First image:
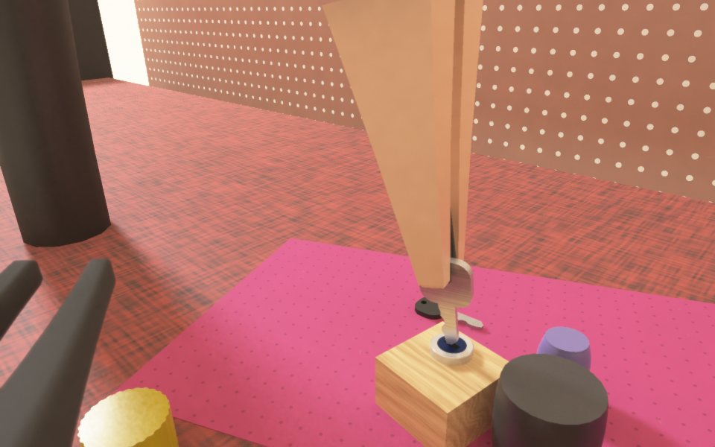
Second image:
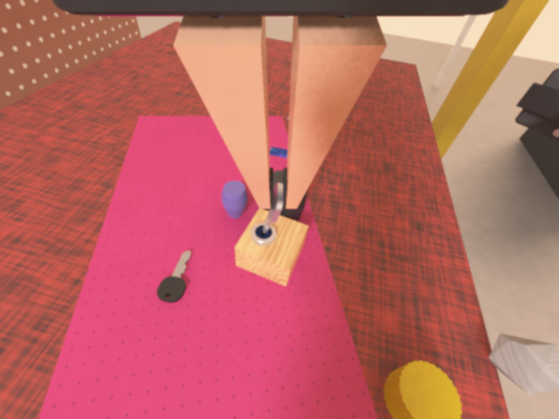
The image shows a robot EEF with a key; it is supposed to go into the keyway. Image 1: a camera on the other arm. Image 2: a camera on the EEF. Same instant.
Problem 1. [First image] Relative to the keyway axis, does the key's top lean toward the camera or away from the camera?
toward
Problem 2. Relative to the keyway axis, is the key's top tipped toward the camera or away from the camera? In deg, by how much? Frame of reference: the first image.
toward, 8°
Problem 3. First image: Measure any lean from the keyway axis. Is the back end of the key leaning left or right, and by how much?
Left, 6°
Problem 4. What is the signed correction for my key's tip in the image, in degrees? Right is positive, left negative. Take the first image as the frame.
-6°
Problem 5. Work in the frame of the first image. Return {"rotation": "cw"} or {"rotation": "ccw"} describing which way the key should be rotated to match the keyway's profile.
{"rotation": "cw"}
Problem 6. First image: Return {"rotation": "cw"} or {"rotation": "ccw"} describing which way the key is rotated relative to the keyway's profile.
{"rotation": "ccw"}
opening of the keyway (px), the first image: [451, 344]
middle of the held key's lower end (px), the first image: [450, 342]
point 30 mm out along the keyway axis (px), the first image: [455, 290]
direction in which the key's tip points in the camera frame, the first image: [0.15, 0.85, 0.51]
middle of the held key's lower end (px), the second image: [264, 231]
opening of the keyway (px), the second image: [263, 231]
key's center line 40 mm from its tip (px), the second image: [277, 200]
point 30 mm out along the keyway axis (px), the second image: [265, 206]
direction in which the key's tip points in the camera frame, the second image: [-0.25, 0.59, 0.77]
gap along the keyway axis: 1.4 mm
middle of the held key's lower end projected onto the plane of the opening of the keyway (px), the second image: [264, 232]
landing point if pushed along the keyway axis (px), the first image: [450, 344]
